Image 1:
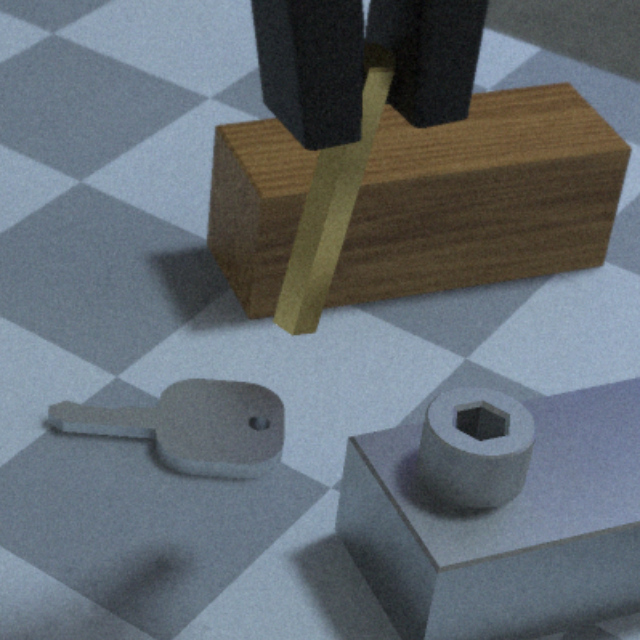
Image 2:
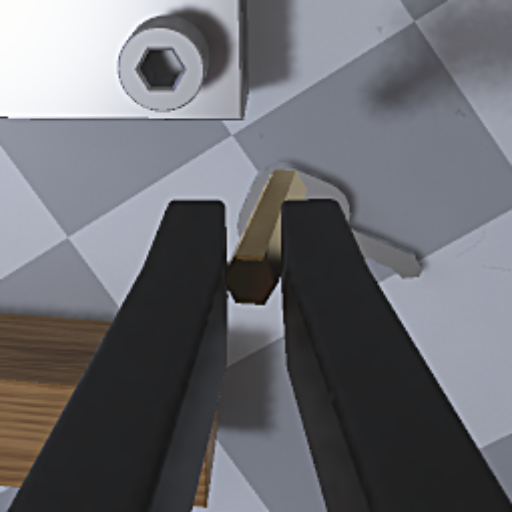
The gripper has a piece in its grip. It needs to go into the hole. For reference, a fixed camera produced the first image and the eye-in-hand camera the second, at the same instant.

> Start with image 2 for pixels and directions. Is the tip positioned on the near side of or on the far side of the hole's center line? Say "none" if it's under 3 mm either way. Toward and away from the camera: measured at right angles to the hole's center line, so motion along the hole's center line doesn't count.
Far side

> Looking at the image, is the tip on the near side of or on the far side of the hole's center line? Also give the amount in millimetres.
Far side, 13.1 mm

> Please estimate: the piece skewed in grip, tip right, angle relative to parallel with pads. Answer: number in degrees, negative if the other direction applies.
8

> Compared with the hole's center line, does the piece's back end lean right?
No

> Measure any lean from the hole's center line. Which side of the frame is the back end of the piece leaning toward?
Left

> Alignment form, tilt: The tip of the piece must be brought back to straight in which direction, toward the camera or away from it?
The tip must be brought back 5° toward the camera.

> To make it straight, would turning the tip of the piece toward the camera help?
Yes

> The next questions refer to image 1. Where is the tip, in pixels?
(295, 321)

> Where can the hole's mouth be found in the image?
(481, 420)

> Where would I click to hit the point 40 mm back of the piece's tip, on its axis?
(356, 110)

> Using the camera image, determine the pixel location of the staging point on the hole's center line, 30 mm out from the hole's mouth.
(514, 259)

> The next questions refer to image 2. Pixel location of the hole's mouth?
(160, 69)

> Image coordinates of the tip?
(285, 187)

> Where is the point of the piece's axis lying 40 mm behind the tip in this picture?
(257, 258)

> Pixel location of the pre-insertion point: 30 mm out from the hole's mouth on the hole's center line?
(135, 117)

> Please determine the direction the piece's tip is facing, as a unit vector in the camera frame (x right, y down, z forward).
[0.23, -0.10, 0.97]

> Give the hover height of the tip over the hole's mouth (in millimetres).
9.6 mm

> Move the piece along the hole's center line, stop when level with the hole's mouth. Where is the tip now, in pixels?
(286, 169)

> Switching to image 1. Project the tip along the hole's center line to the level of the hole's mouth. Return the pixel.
(289, 370)

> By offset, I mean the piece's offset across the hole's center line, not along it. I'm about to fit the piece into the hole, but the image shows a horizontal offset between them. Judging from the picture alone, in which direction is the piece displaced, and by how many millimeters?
Left, 30.3 mm.

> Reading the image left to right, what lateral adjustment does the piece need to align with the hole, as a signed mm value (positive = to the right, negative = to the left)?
+30.3 mm
